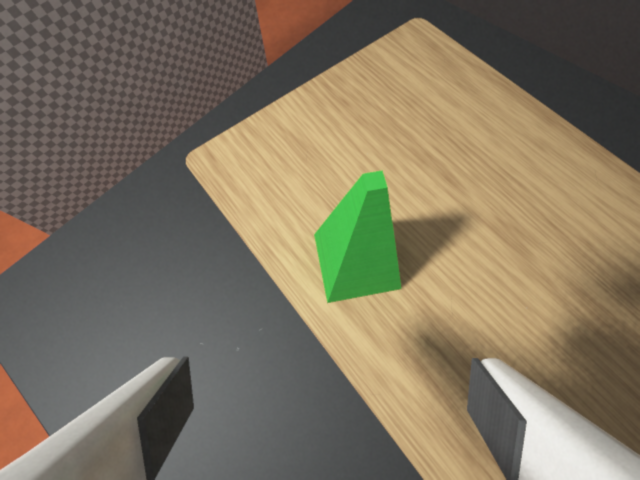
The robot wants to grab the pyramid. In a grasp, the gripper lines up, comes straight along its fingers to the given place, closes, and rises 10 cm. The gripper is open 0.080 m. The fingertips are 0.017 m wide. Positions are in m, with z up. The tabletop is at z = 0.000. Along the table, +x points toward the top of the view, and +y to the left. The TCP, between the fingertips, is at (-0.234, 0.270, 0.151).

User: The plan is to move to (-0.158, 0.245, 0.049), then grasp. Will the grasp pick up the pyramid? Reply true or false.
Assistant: true
